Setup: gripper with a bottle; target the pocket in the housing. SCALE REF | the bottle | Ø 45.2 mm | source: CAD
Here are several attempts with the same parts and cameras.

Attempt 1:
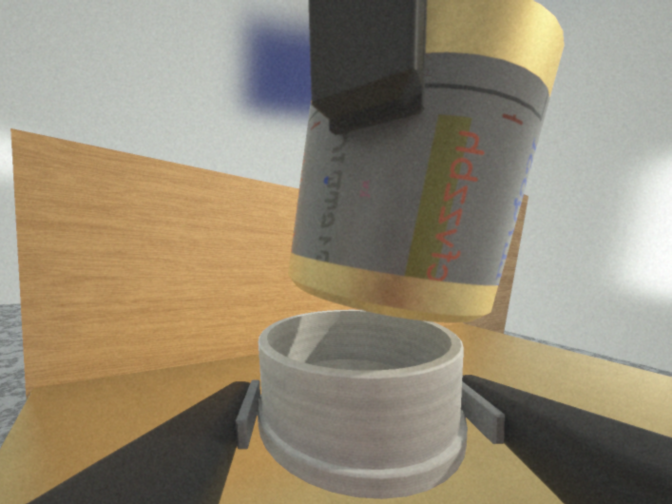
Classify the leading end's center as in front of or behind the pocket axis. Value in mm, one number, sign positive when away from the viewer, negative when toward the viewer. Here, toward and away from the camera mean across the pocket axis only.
-4
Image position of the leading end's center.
(378, 294)
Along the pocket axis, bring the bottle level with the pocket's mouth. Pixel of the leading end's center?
(378, 337)
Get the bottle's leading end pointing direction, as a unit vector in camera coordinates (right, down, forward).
[-0.13, 0.97, 0.18]

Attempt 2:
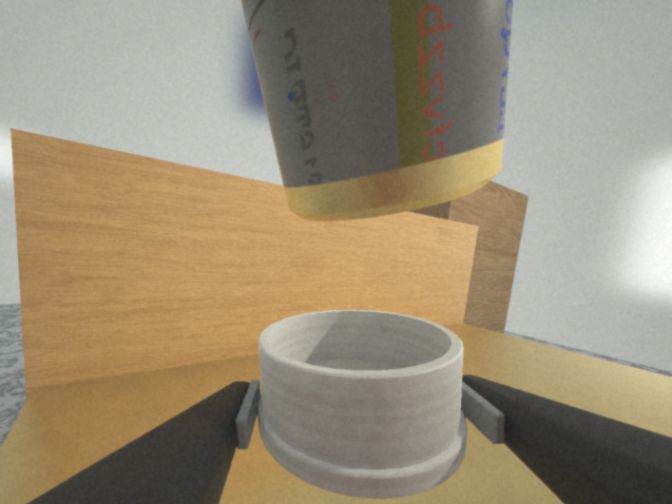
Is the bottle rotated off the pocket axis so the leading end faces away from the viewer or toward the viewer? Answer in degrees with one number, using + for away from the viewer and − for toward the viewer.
18
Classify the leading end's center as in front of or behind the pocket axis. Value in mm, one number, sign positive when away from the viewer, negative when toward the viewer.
-1
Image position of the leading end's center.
(382, 195)
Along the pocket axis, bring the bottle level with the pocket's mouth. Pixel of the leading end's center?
(382, 334)
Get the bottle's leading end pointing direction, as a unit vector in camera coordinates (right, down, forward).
[0.23, 0.89, 0.40]

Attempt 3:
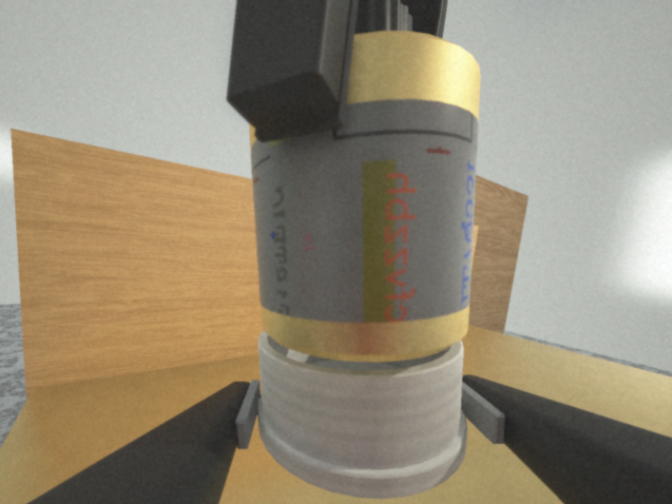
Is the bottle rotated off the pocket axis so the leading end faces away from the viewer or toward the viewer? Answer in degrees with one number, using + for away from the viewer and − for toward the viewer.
0
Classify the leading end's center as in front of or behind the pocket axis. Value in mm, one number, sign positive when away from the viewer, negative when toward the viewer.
-8
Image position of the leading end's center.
(356, 325)
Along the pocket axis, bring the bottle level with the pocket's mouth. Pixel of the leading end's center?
(356, 341)
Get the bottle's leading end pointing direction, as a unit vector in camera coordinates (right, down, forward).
[0.05, 0.99, 0.15]

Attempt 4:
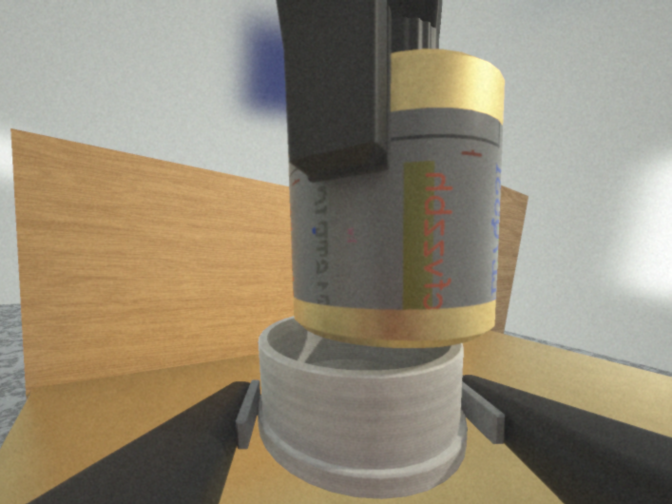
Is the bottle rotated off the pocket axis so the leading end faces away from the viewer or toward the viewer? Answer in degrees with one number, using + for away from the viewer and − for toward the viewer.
-3
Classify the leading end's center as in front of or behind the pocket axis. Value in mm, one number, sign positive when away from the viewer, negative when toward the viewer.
-2
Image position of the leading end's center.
(383, 321)
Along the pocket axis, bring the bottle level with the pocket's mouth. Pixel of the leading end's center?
(383, 335)
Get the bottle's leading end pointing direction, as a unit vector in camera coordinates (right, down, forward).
[0.04, 0.99, 0.10]

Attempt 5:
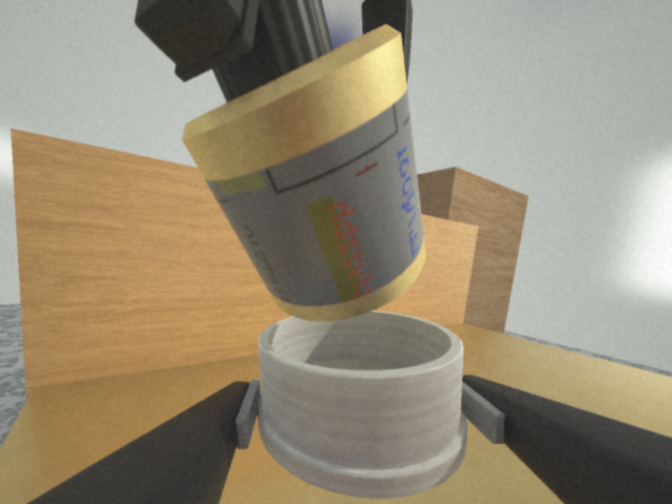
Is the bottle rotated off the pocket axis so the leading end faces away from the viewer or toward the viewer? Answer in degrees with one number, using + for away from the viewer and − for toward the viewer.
32
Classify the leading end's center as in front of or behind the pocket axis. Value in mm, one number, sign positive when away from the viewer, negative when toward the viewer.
11
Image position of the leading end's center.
(342, 268)
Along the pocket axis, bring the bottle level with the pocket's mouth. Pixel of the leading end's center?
(343, 320)
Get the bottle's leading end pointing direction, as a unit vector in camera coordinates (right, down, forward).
[0.37, 0.73, 0.57]

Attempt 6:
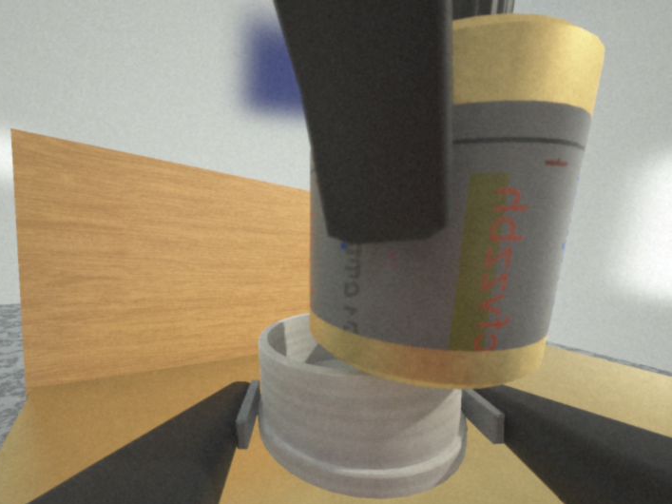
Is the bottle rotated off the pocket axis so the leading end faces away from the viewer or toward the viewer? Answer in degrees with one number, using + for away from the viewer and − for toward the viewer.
3
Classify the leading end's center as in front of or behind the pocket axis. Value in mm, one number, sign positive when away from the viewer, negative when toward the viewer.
-8
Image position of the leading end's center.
(408, 336)
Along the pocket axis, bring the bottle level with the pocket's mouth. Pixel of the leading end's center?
(408, 345)
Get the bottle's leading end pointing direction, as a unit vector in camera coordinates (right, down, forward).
[0.01, 0.98, 0.22]

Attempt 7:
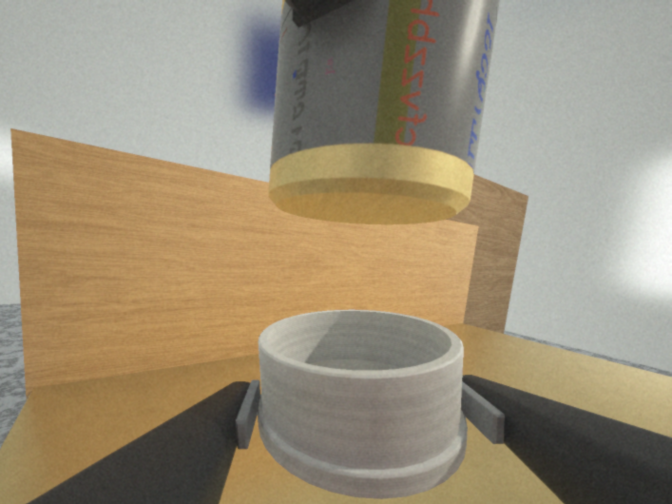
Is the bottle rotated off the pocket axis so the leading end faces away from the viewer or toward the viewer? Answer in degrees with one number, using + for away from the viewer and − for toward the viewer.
-4
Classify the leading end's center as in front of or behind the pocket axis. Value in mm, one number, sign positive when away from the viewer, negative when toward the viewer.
-2
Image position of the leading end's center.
(359, 212)
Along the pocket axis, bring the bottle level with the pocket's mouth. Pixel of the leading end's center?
(361, 334)
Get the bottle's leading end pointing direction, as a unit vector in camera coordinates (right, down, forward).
[-0.08, 0.99, 0.10]

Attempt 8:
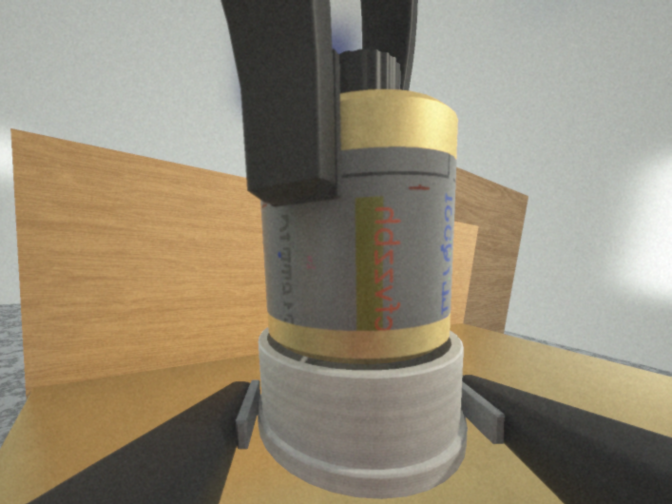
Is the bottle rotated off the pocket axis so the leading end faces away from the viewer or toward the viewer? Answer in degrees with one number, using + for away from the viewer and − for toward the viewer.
0
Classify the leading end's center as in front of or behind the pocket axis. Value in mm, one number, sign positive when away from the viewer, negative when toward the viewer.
0
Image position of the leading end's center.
(352, 331)
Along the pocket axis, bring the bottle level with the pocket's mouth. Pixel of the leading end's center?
(352, 331)
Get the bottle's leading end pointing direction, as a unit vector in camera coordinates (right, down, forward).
[0.05, 0.99, 0.15]
